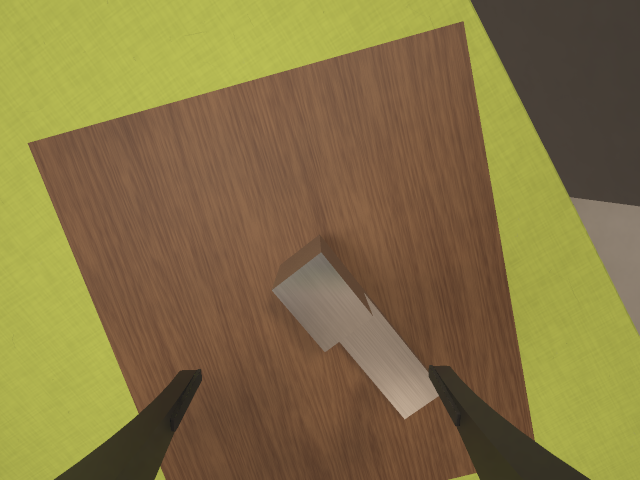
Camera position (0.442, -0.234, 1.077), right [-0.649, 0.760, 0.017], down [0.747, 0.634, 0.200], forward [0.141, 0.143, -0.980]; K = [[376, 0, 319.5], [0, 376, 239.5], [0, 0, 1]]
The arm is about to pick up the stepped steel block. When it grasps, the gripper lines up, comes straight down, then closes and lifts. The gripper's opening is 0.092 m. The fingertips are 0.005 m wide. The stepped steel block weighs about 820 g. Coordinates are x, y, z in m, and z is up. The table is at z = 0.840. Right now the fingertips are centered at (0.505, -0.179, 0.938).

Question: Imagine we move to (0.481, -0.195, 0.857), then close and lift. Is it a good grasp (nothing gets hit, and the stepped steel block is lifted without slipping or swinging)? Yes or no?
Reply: No

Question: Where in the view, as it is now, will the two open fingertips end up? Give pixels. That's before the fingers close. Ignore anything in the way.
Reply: (245, 257) and (398, 255)

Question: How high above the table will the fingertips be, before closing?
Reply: 0.017 m
